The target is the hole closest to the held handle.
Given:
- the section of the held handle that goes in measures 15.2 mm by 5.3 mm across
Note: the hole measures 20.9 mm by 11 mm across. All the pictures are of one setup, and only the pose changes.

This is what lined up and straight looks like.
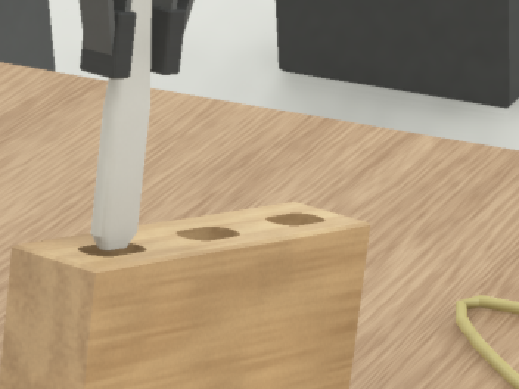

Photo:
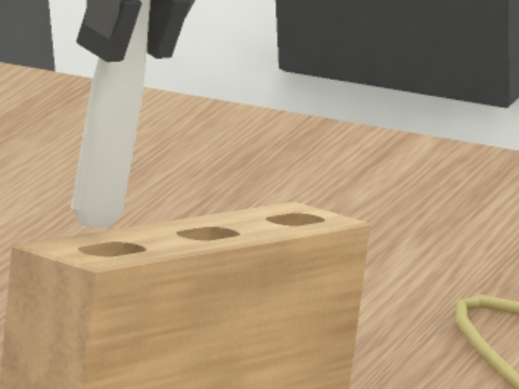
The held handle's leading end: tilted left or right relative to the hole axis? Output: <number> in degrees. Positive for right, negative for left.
-4
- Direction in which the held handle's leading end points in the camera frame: [-0.20, 0.96, 0.17]
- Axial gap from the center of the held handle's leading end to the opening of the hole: 4.5 mm

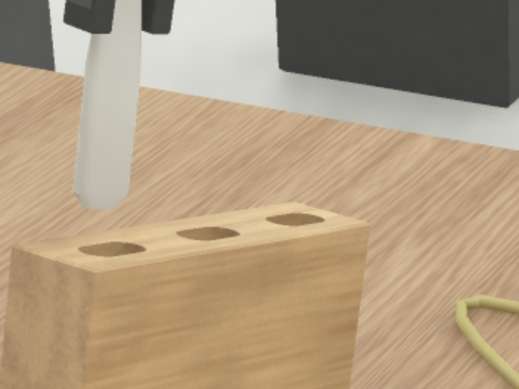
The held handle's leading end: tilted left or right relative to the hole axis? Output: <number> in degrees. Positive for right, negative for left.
0
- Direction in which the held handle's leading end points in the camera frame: [-0.16, 0.95, 0.26]
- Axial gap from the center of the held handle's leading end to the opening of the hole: 11.8 mm

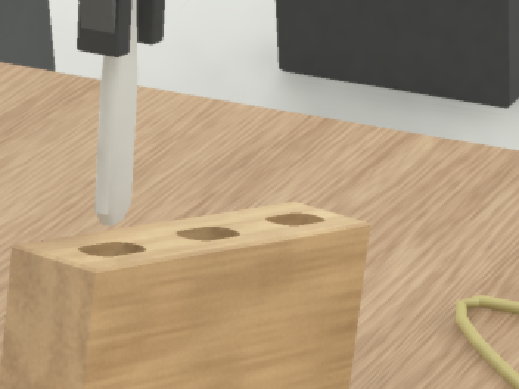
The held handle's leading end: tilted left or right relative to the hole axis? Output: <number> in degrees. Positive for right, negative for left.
+3
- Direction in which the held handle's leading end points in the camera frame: [-0.12, 0.93, 0.34]
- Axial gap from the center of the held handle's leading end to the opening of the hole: 7.8 mm

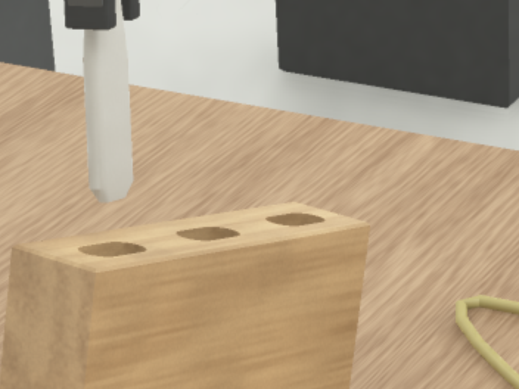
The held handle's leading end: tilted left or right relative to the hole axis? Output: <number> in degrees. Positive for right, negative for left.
+8
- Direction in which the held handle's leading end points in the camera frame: [-0.02, 0.96, 0.29]
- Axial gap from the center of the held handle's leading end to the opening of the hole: 10.7 mm
